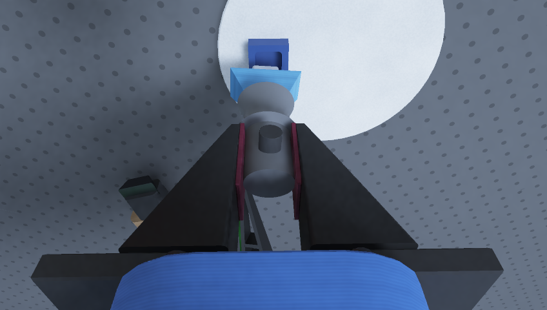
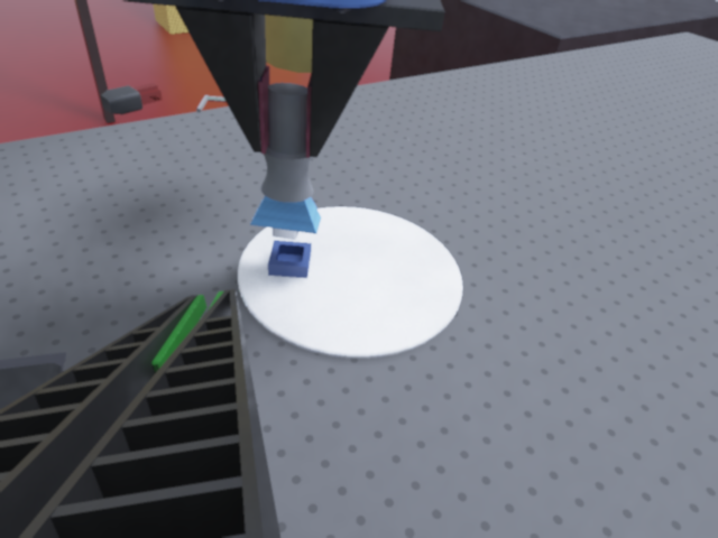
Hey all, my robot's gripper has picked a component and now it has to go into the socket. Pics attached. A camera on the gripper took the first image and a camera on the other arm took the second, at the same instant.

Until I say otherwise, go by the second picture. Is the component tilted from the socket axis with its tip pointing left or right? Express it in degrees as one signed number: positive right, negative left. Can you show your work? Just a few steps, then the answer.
Tip at (286, 231)
50 mm back along its center line: (288, 115)
If it were straight, that would be at (285, 116)
The difference has a component of 3.5 px right
At about 2.88 px/mm, that's 3.5 / 2.88 = 1.2 mm
Its rear end leans asin(1.2 / 50) = 1° that way, so its tip points left
=> -1
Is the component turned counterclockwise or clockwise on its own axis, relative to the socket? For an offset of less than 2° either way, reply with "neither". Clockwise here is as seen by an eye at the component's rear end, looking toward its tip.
Clockwise
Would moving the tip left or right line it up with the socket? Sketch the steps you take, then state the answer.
Tip at (286, 231), socket at (290, 253)
Gap along the axis ≈ 11.0 mm
Pushed straight in, it lands at (286, 252)
Its miss has a component of 3.8 px left
Scale that way ≈ 2.37 px/mm
Offset = 3.8 / 2.37 = 1.6 mm
=> Right
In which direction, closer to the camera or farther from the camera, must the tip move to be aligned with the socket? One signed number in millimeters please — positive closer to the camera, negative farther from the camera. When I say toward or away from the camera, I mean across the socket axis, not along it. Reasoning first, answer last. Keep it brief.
The second picture: tip at (286, 231), socket at (290, 253)
The first picture: tip at (264, 77), socket at (268, 64)
Let g be the gap along the axis, d the offset away from the second picture's camera, and s the offset to the right in the second picture
s ≈ -1.6 mm
In the second picture it looks 8.8 mm out along the axis: 0.78 g + 0.63 d = 8.8
In the first picture it looks 5.1 mm out along the axis: 0.47 g - 0.88 d - 0.11 s = 5.1
Solving: g = 11.0 mm, d = 0.3 mm
=> +0.3
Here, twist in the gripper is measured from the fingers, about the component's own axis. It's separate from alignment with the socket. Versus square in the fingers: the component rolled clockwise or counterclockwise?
Clockwise
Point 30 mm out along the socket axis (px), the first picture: (269, 104)
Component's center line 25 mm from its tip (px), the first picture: (266, 112)
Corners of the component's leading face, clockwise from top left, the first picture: (253, 65), (277, 66), (275, 88), (252, 87)
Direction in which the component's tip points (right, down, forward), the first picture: [-0.04, -0.66, 0.75]
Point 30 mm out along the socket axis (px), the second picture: (290, 192)
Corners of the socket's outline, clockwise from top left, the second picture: (279, 244), (304, 246), (302, 262), (275, 260)
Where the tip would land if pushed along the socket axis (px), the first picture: (264, 63)
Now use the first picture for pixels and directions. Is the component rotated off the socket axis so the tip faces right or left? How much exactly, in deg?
1° left
